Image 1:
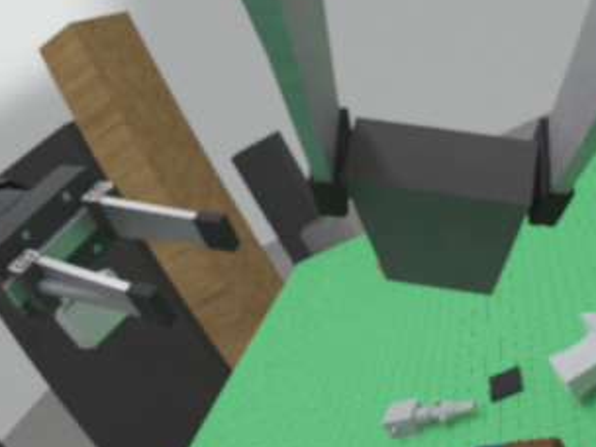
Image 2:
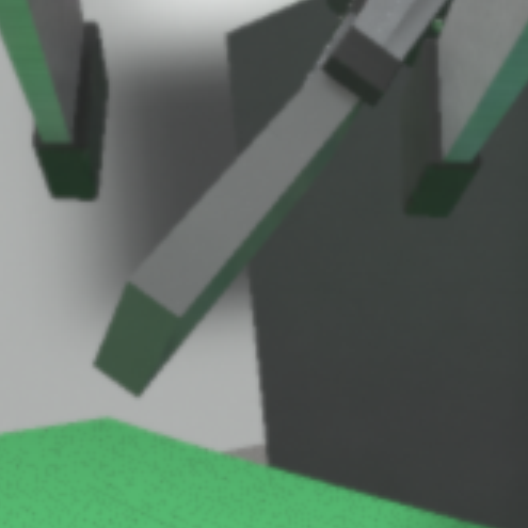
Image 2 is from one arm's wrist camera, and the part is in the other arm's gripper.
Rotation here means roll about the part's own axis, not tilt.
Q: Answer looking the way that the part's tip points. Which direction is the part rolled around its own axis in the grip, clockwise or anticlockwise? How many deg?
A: Clockwise, 6.7 deg
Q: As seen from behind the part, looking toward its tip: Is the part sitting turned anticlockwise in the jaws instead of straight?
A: No
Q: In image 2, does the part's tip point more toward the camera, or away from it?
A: Toward
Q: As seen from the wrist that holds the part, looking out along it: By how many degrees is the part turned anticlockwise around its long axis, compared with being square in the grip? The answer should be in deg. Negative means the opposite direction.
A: -6.7
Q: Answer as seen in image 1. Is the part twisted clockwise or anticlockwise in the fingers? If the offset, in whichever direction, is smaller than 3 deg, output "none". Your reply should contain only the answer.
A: Clockwise
